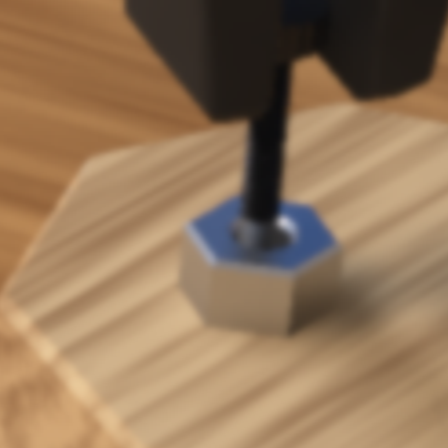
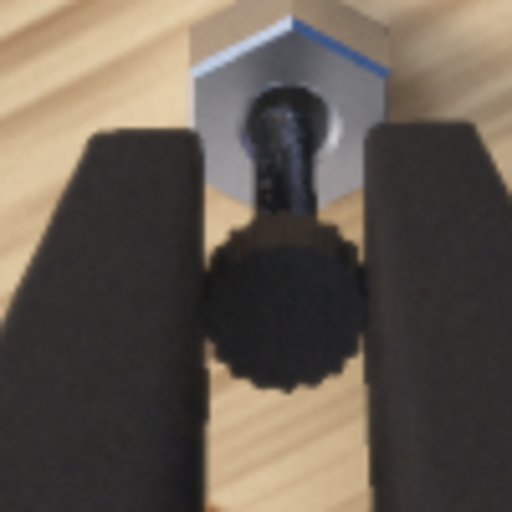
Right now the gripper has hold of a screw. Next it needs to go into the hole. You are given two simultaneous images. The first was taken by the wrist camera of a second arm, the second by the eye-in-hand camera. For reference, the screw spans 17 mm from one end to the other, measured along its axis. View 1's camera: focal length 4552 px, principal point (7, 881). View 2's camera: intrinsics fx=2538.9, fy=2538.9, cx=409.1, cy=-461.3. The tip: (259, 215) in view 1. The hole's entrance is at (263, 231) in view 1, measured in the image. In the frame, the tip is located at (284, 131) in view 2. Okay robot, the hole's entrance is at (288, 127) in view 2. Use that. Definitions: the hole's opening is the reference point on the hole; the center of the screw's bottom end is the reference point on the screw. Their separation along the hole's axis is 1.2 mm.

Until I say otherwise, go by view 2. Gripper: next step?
It's lined up and straight, so guide it straight in.
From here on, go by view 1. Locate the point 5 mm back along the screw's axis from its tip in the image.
(265, 153)
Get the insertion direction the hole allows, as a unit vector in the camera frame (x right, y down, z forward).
[-0.04, 0.78, 0.63]
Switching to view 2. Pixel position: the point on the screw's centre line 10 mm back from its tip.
(285, 235)
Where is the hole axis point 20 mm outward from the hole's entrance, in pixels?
(292, 351)
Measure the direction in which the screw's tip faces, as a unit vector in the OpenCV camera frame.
[-0.05, -0.25, 0.97]
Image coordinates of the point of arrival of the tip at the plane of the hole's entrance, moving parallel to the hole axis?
(283, 120)
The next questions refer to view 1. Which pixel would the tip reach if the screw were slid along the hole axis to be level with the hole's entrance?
(258, 229)
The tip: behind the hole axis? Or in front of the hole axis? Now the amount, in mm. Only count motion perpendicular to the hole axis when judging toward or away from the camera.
0.3 mm behind
